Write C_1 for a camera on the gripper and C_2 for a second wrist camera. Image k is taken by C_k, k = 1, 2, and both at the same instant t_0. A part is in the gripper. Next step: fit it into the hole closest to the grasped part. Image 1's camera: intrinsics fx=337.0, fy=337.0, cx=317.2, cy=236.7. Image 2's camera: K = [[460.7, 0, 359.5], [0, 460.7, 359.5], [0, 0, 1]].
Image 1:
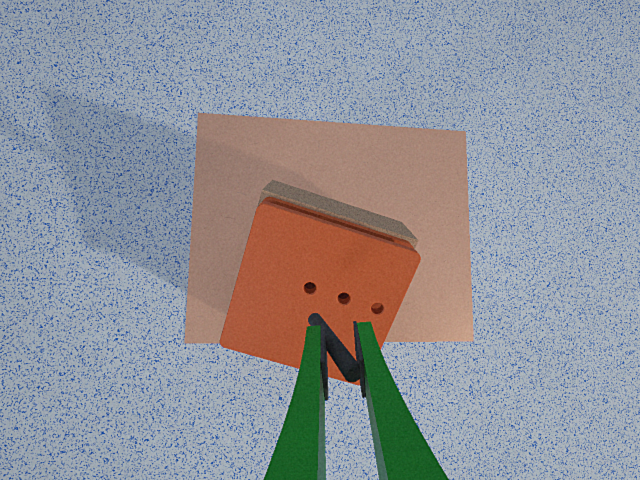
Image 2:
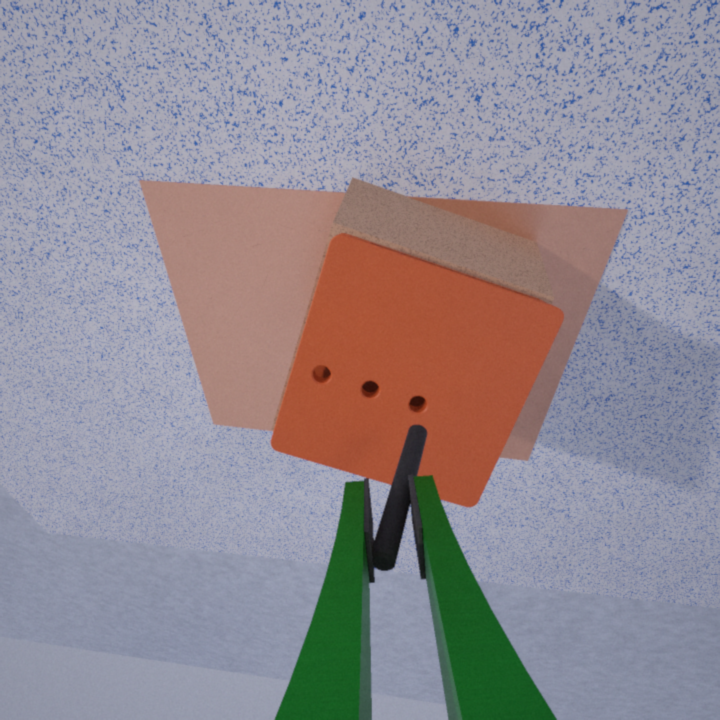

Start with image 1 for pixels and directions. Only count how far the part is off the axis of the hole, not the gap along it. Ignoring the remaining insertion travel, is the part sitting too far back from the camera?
Yes.

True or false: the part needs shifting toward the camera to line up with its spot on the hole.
True

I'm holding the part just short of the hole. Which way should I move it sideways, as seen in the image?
Left.

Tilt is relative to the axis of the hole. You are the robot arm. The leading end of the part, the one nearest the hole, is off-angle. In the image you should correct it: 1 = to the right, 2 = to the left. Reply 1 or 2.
1

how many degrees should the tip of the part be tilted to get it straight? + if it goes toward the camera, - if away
+12.3°

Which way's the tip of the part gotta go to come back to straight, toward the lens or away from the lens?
Toward
